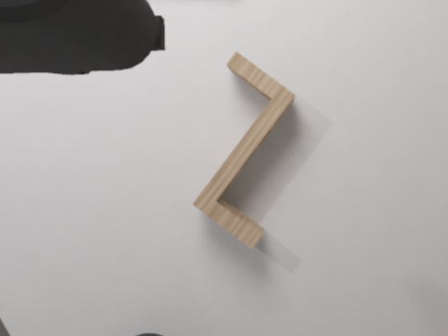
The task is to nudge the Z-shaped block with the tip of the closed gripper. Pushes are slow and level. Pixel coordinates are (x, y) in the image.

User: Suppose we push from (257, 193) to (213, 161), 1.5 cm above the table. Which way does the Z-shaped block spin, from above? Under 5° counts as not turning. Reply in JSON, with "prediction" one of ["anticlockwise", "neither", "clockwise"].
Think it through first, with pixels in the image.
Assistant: In the image, it goes mostly left.
The center of mass is at (245, 149).
The push's line passes below the center of mass.
Pushing left, below the center of mass, turns it clockwise.
Answer: {"prediction": "clockwise"}
